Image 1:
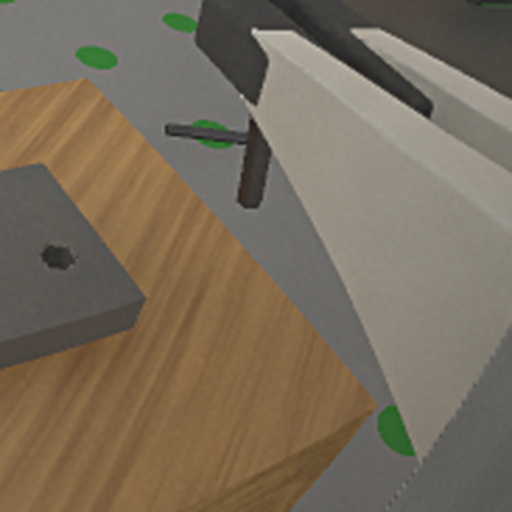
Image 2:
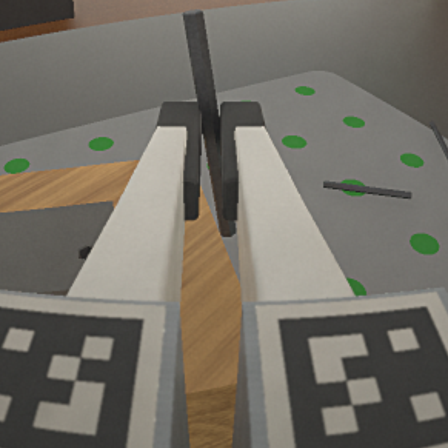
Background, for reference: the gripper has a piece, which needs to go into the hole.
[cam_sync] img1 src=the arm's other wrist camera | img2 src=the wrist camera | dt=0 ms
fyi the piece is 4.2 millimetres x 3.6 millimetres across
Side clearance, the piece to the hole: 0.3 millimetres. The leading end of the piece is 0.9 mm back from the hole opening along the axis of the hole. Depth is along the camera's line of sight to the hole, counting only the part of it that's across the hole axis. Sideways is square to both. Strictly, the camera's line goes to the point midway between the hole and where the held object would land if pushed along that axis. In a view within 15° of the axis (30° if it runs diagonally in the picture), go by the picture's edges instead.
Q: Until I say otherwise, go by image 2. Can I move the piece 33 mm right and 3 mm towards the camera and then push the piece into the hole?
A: No. That move goes the wrong way. Swing the piece's tail end 8.9 degrees right and 6.4 degrees towards the camera, pivoting on its lower end. Turn it 2.1 degrees clockwise, as seen from its tail end. Move the piece 33 mm left and 3 mm towards the camera. Then guide it straight in.
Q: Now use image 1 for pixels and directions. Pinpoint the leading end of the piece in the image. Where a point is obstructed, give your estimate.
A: (248, 202)
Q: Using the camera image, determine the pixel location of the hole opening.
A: (58, 255)
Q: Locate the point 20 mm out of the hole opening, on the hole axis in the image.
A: (95, 134)
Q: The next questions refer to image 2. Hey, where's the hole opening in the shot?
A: (88, 252)
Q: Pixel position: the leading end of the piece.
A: (228, 233)
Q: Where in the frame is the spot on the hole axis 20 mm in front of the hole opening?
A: (75, 185)
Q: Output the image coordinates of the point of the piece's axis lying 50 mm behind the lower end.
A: (195, 27)
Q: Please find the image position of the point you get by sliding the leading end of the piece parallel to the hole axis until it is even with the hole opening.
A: (228, 235)
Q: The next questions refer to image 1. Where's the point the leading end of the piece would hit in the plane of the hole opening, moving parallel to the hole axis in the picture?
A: (246, 206)
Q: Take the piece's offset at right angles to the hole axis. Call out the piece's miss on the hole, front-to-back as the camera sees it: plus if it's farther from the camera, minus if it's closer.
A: +25 mm
